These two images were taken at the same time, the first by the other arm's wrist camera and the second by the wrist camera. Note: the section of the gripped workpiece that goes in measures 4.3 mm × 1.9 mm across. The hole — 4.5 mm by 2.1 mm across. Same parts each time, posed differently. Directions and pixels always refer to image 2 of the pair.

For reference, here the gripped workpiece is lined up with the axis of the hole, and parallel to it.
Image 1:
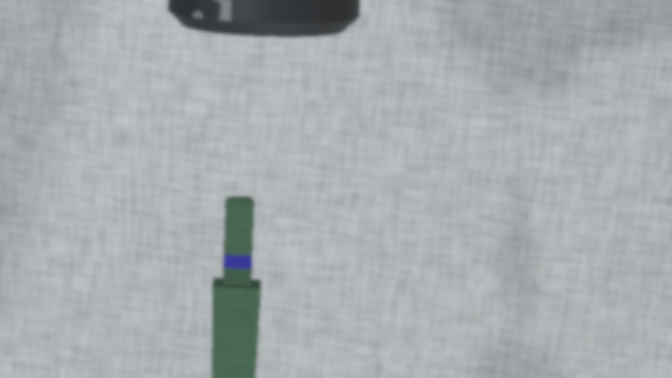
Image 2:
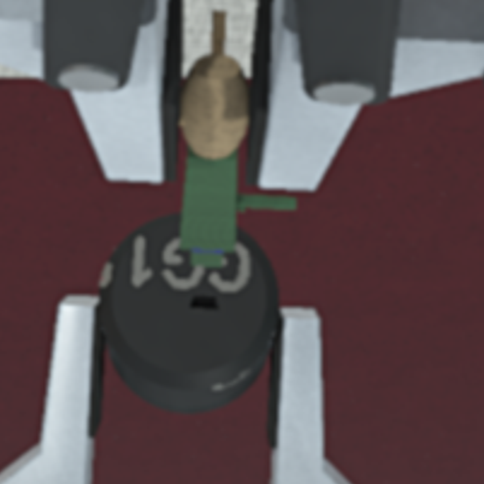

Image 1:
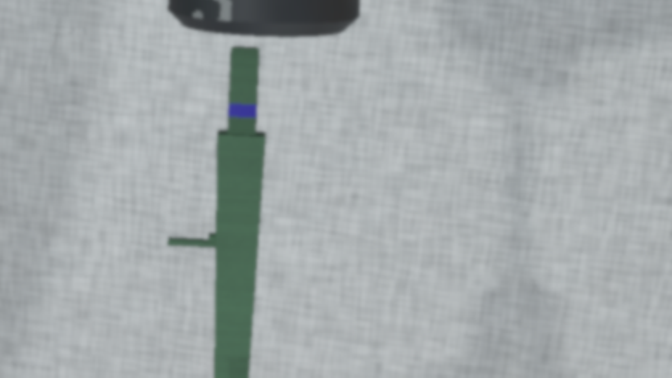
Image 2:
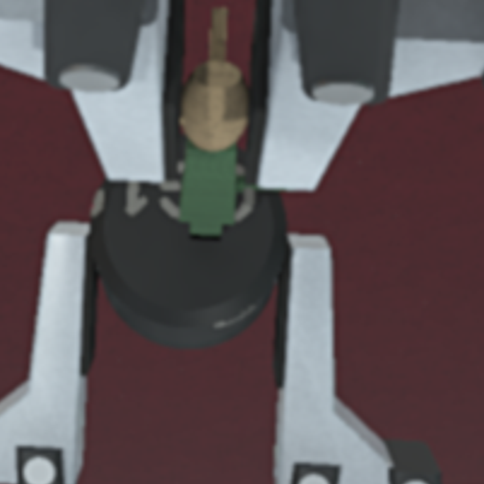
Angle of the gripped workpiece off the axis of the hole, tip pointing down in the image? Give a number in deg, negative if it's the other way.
-0.5
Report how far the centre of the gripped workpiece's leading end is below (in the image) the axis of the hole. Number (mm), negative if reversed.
0.0
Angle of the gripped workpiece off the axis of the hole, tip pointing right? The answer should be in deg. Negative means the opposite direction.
-0.3
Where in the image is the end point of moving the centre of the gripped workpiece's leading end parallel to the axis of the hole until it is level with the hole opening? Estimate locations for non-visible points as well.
(205, 232)

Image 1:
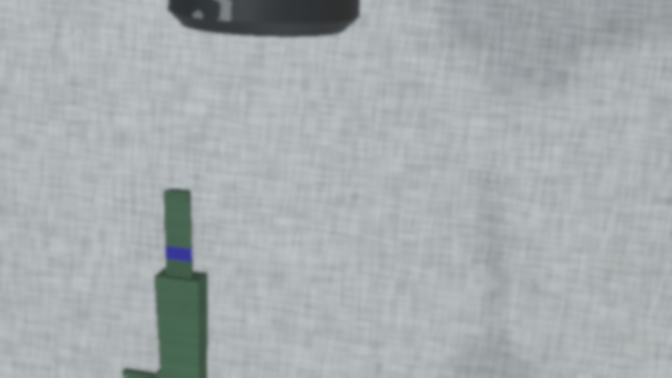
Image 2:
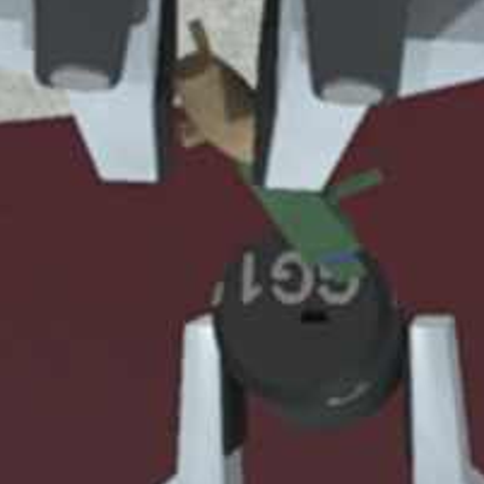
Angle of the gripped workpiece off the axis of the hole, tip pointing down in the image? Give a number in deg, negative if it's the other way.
+1.7
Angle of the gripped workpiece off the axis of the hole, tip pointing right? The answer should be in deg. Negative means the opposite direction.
+3.3
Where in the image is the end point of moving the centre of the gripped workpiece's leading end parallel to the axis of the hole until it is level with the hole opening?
(374, 312)

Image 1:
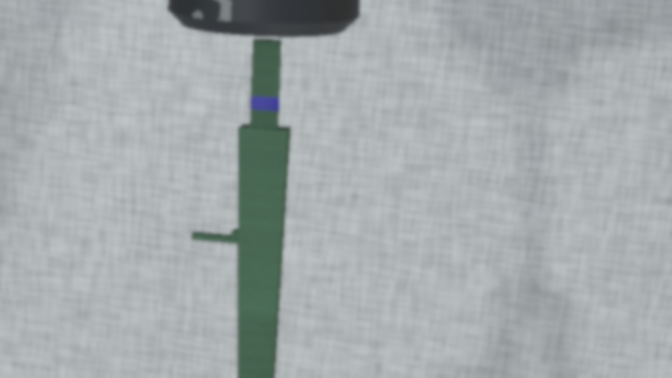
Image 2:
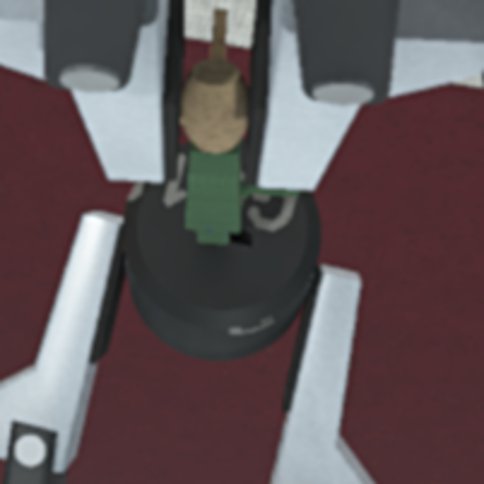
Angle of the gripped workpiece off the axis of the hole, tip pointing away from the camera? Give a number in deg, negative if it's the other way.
+3.2
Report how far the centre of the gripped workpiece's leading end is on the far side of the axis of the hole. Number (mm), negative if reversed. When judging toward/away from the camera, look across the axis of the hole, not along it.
-0.9
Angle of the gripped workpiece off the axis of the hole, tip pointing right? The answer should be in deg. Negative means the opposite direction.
+0.5
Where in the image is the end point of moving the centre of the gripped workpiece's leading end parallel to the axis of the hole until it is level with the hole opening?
(212, 240)
